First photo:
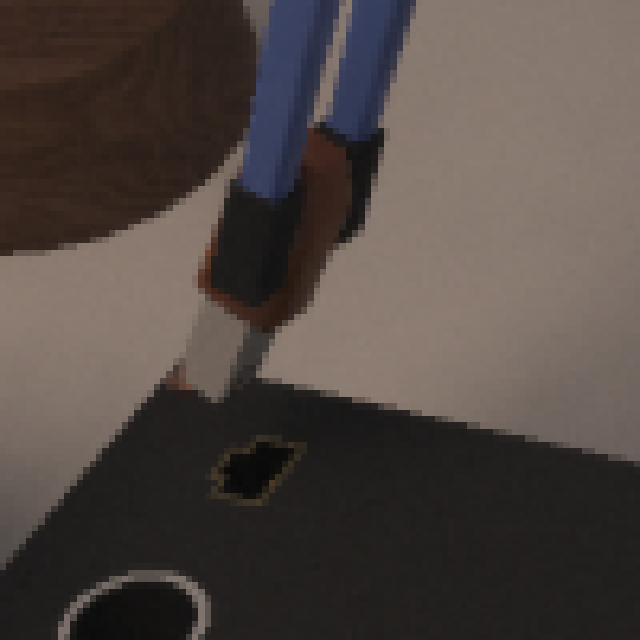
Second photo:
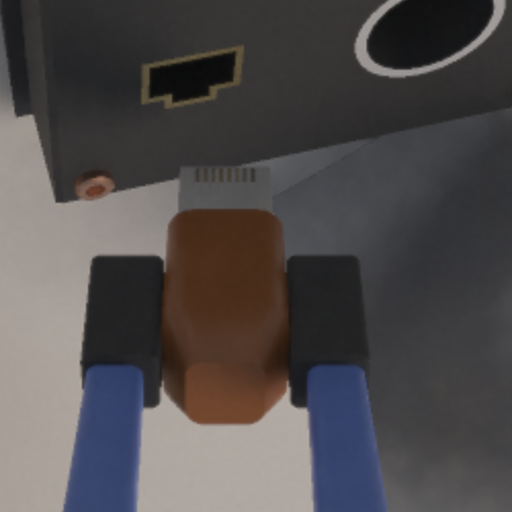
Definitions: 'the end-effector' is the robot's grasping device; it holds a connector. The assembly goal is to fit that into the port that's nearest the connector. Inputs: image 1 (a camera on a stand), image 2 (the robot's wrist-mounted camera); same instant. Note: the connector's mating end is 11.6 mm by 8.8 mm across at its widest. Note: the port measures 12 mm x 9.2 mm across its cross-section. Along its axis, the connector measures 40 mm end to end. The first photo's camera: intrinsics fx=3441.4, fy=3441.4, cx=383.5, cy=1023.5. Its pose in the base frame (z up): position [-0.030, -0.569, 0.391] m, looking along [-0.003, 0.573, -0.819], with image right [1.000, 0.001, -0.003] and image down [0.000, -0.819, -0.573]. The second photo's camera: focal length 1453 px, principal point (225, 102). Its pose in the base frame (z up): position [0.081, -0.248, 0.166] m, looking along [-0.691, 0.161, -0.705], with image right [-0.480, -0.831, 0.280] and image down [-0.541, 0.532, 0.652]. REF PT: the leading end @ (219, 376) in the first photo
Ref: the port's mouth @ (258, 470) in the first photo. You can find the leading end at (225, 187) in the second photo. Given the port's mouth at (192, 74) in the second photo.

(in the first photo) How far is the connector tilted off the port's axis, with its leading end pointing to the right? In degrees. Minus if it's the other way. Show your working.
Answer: Leading end at (219, 376)
30 mm back along its center line: (285, 208)
If it were straight, that would be at (170, 203)
The difference has a component of 109.8 px to the right
At about 7.33 px/mm, that's 109.8 / 7.33 = 15.0 mm
Its back end leans asin(15.0 / 30) = 30° that way, so its leading end points to the left
=> -30
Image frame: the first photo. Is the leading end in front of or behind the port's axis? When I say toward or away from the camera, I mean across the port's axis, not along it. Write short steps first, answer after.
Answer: The first photo: leading end at (219, 376), port at (258, 470)
The second photo: leading end at (225, 187), port at (192, 74)
Let g be the gap along the axis, d the offset away from the first photo's camera, and s the offset to the right in the first photo
s ≈ -1.6 mm
In the first photo it looks 14.2 mm out along the axis: 0.78 g + 0.62 d = 14.2
In the second photo it looks -0.6 mm across the axis (right is positive): -0.87 d - 0.49 s = -0.6
Solving: g = 16.9 mm, d = 1.6 mm
=> behind
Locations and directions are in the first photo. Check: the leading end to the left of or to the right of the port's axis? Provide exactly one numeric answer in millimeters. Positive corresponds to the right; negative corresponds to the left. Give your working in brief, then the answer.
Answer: Leading end at (219, 376), port at (258, 470)
Gap along the axis ≈ 16.9 mm
Pushed straight in, it lands at (245, 467)
Its miss has a component of 11.1 px to the left
Scale that way ≈ 6.84 px/mm
Offset = 11.1 / 6.84 = 1.6 mm
=> -1.6
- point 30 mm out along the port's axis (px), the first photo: (211, 306)
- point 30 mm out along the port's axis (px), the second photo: (256, 265)
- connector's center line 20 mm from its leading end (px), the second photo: (225, 279)
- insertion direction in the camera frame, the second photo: [-0.28, -0.79, 0.54]
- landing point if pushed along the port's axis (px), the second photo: (191, 84)
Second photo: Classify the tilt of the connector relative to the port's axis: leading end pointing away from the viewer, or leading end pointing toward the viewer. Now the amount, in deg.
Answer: 29° away
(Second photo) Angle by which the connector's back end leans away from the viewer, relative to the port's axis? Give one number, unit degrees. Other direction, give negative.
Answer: -29
